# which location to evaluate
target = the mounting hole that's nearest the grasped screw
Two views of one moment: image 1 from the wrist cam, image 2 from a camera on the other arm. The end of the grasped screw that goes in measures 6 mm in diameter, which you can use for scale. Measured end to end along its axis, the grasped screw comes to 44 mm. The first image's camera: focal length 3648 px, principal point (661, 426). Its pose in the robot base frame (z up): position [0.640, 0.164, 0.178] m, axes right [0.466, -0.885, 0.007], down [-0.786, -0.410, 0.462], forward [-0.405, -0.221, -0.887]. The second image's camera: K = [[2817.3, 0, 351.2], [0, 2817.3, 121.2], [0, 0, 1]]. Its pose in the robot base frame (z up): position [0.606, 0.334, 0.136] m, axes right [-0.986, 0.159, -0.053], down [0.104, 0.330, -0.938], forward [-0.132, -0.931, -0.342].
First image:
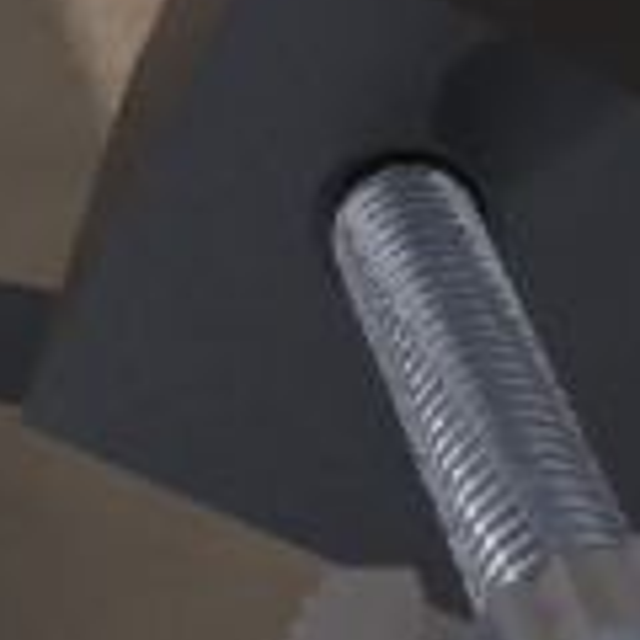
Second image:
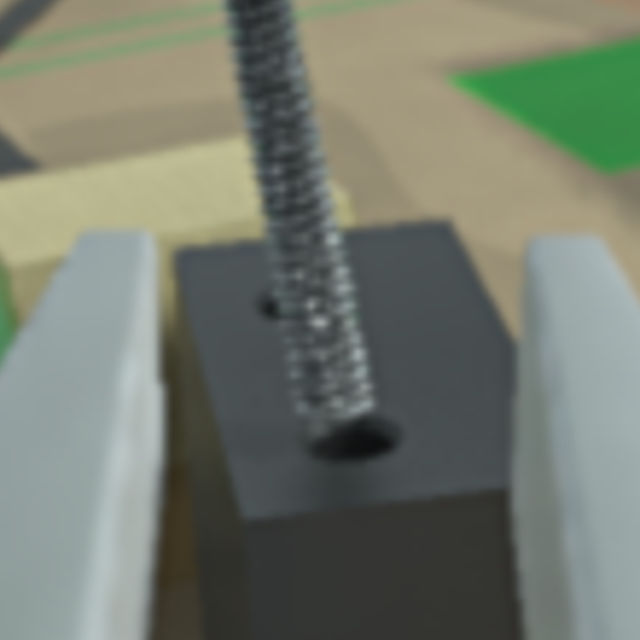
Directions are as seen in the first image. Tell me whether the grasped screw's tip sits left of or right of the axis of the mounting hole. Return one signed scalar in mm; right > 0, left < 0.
0
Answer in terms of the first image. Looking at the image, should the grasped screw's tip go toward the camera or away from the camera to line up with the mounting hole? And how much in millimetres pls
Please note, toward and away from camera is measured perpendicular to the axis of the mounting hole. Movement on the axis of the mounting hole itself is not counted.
Away, 1 mm
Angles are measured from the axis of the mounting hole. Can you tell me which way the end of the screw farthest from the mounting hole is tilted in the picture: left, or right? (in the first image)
Right
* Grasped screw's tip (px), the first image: (403, 228)
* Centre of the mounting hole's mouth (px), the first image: (409, 229)
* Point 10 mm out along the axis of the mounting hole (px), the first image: (395, 335)
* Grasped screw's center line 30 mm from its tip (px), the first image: (564, 595)
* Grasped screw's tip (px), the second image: (336, 411)
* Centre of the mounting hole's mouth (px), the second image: (351, 438)
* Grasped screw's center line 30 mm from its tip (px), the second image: (260, 21)
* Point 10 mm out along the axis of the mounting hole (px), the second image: (343, 317)
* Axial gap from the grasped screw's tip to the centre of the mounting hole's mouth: 3 mm
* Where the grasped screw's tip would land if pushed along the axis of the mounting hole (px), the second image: (338, 443)
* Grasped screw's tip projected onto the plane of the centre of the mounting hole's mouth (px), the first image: (406, 201)
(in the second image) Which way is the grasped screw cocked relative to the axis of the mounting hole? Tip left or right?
Right
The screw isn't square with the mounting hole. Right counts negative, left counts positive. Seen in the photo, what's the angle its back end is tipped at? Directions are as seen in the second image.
7°
